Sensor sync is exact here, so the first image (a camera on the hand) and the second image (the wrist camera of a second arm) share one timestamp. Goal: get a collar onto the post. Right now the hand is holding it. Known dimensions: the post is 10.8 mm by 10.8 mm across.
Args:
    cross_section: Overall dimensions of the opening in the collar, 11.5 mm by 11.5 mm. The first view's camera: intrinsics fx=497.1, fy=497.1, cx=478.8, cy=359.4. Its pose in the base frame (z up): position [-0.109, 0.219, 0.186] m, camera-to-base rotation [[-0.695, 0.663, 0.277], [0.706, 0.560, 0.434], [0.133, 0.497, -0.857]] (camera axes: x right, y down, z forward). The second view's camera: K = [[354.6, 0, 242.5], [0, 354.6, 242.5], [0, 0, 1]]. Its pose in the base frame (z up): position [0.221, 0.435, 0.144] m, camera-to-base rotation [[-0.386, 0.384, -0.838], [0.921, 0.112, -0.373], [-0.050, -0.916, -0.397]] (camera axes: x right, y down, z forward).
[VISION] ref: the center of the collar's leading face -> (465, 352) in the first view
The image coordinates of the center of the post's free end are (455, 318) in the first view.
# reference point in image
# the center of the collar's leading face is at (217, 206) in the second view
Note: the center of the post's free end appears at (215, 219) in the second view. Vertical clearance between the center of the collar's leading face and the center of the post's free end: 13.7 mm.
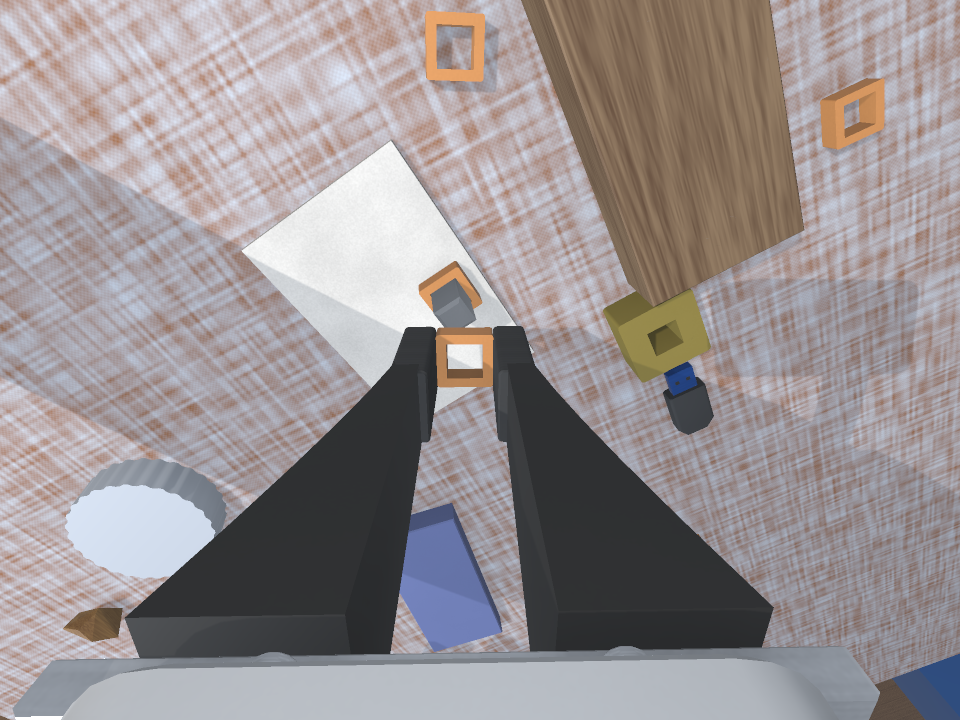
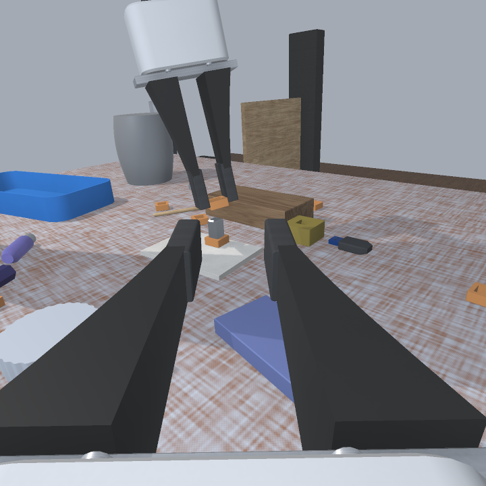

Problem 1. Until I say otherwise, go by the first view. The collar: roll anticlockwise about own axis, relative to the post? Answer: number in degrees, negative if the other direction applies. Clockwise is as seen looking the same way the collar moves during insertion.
-33
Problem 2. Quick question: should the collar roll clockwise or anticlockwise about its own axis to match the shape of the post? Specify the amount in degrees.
Anticlockwise, 33 deg
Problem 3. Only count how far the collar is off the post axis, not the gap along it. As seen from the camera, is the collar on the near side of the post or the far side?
far
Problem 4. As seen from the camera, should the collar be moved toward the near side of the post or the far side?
near
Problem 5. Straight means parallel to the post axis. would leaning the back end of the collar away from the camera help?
yes
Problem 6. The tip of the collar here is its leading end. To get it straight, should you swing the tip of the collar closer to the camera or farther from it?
closer
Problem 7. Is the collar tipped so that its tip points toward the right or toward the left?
Its tip points toward the right.
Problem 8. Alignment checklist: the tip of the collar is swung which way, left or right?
right
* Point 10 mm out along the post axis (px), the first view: (458, 331)
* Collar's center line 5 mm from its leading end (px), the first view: (464, 358)
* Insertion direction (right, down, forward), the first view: [-0.13, -0.50, 0.86]
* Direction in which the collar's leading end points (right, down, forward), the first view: [-0.02, -0.38, 0.92]
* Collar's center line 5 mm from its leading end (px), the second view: (216, 201)
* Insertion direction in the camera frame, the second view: [0.05, 0.92, 0.40]
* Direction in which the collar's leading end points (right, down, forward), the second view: [0.21, 0.93, 0.31]
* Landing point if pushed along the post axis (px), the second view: (218, 220)
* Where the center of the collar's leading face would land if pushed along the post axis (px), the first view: (460, 333)
